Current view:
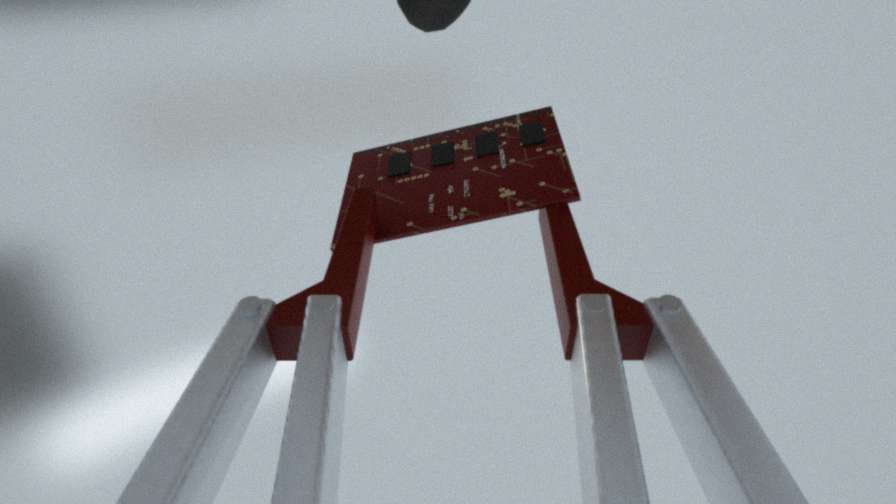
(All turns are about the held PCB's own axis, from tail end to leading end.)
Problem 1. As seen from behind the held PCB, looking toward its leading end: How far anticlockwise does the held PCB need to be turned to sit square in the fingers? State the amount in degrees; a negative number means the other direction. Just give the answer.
-14

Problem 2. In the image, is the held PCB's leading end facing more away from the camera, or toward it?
away

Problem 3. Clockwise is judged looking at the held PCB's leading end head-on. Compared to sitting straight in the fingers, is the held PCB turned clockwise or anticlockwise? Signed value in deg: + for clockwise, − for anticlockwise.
14
